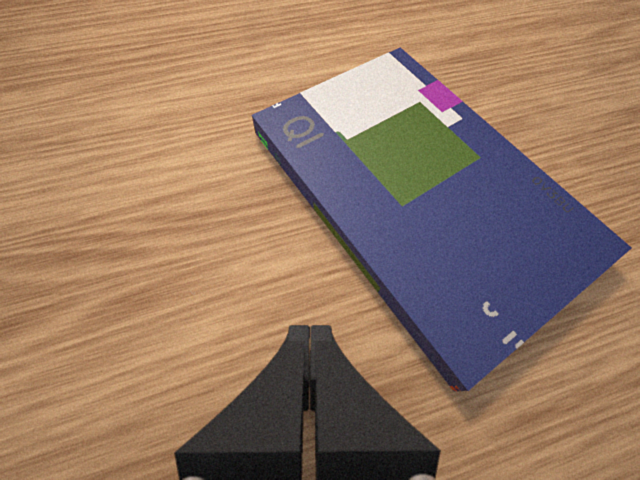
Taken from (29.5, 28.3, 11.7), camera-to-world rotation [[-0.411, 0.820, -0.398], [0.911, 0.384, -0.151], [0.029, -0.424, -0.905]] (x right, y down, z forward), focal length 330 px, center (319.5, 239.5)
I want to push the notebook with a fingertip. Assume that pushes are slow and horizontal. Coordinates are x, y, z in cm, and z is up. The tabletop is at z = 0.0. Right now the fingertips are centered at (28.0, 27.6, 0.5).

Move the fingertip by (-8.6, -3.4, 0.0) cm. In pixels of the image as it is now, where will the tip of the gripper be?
(322, 126)

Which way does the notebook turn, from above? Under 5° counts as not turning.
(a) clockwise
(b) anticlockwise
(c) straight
a

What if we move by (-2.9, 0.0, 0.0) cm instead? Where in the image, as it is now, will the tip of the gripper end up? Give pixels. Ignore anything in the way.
(343, 264)

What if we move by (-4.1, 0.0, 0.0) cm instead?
(356, 237)

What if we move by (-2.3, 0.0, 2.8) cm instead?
(345, 246)
